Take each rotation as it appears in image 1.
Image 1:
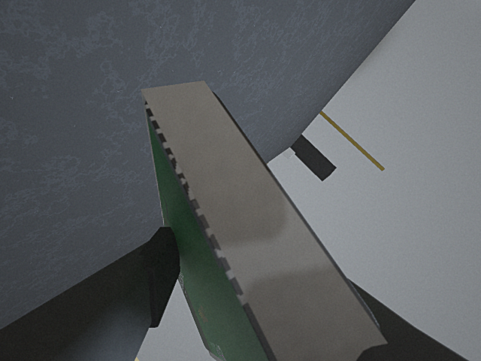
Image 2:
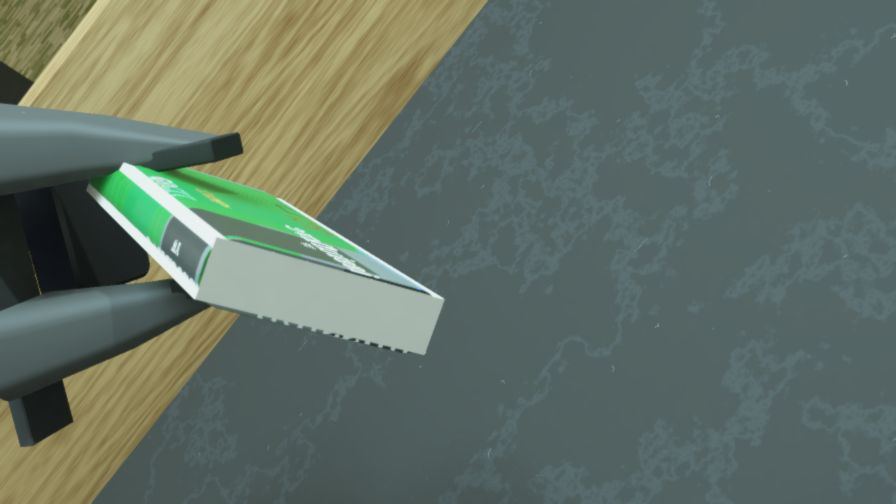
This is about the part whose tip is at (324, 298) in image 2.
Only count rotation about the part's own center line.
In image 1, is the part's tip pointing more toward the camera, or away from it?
away
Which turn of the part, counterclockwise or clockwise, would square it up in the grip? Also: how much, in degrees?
29° clockwise
